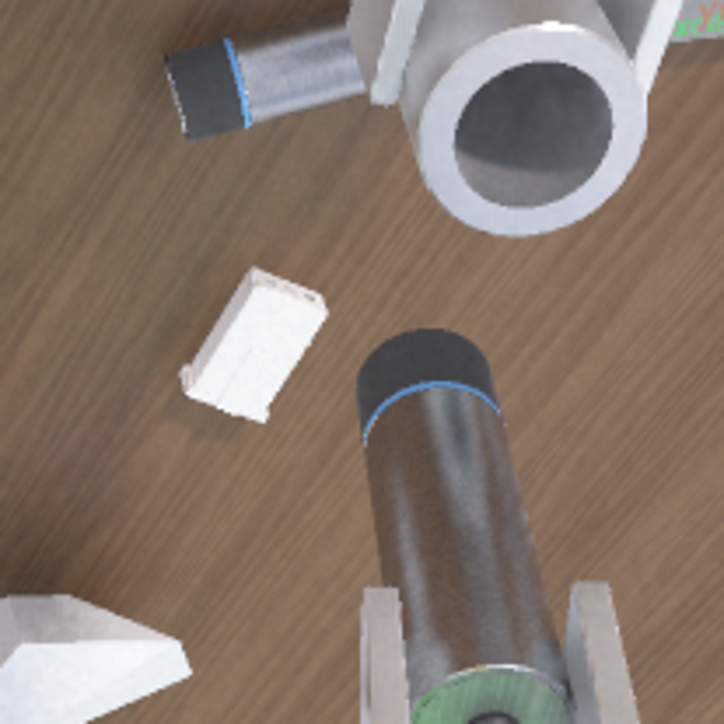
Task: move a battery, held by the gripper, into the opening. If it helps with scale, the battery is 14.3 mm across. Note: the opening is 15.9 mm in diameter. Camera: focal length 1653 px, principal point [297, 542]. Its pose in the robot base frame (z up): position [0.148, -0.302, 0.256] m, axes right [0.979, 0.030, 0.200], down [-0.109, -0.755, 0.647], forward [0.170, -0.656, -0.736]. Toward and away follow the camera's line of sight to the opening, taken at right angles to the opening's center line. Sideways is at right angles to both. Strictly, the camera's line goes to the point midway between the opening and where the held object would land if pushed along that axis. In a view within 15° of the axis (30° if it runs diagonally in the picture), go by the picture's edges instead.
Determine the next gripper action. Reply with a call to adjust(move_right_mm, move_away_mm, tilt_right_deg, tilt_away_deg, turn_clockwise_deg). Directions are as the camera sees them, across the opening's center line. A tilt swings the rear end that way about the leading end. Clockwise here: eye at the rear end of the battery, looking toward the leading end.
adjust(18.5, -19.4, 2, 2, 0)
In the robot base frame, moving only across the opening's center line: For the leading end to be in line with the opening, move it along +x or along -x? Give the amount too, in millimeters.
10.0 mm +x
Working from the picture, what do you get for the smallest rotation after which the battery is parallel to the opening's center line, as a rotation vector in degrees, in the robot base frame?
[1, 3, 0]
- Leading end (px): [423, 384]
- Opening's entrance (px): [533, 137]
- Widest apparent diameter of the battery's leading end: 136 px
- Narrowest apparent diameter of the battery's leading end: 111 px
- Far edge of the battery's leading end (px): [442, 434]
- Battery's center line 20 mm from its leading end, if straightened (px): [455, 505]
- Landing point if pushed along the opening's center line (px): [413, 349]
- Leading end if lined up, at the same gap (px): [547, 168]
